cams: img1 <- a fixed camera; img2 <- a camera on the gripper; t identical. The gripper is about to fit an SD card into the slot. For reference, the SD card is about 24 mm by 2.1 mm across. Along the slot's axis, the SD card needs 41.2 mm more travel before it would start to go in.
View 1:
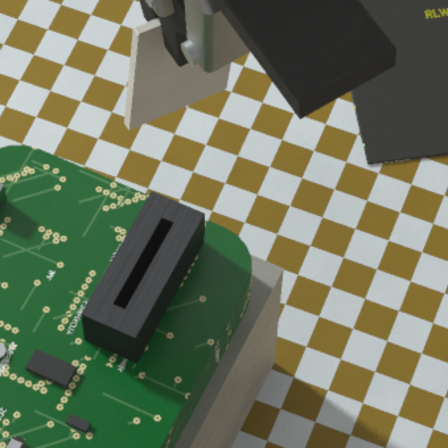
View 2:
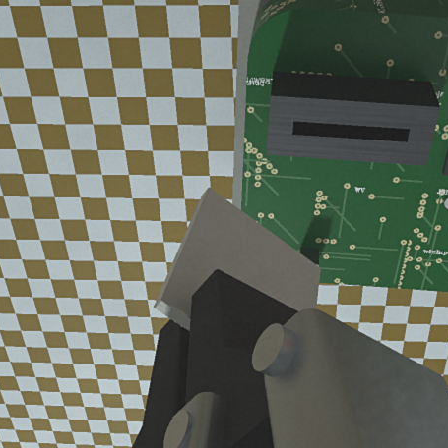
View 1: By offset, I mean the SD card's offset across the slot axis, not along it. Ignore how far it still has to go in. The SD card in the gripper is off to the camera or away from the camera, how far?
Away from the camera, 15 mm.

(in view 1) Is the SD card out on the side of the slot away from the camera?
Yes

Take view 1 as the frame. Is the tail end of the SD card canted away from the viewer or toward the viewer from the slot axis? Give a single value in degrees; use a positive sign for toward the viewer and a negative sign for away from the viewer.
-3

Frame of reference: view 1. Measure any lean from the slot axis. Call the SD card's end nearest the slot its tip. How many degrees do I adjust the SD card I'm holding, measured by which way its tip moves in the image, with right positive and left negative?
5°

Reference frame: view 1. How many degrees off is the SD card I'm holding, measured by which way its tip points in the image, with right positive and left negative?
-5°

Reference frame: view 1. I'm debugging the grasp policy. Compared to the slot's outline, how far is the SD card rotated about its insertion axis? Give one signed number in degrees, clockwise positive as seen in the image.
34°
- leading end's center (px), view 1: [175, 106]
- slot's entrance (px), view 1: [143, 262]
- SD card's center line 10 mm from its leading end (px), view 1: [179, 77]
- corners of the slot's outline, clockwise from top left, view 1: [161, 217], [174, 222], [125, 309], [112, 304]
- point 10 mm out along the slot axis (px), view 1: [142, 241]
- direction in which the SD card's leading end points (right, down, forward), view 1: [-0.10, 0.51, 0.86]
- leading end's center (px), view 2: [262, 232]
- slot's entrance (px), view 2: [350, 131]
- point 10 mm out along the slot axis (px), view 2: [353, 153]
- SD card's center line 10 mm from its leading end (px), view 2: [254, 263]
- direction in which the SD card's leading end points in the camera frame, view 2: [0.14, -0.58, 0.80]
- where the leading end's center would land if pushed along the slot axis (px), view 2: [271, 125]
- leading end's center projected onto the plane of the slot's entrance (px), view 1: [177, 204]
